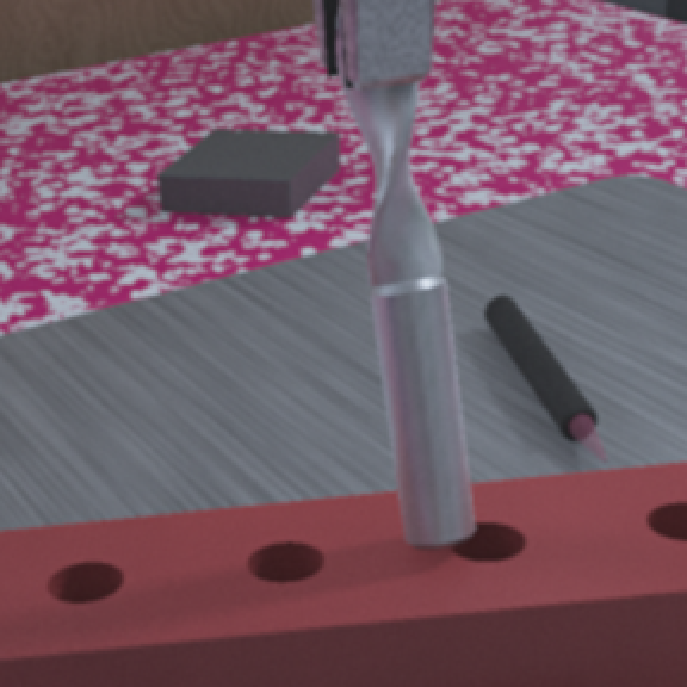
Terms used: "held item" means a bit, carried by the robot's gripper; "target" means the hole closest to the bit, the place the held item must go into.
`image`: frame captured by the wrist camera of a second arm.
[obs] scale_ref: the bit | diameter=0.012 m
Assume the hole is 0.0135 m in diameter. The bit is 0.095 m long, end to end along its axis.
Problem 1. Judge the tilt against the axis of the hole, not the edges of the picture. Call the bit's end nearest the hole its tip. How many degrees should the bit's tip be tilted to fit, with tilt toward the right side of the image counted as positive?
-9°

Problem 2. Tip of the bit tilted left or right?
Right

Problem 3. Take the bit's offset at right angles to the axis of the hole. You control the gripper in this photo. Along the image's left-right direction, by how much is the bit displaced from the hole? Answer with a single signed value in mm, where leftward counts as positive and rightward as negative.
+7.7 mm

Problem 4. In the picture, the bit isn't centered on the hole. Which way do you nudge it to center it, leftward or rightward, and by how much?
Rightward, 7.7 mm

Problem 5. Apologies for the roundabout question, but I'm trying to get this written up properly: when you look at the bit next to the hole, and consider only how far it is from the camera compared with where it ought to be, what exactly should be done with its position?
Move it farther from the camera

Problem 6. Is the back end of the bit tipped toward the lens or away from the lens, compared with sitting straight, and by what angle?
Away from the lens, 13°
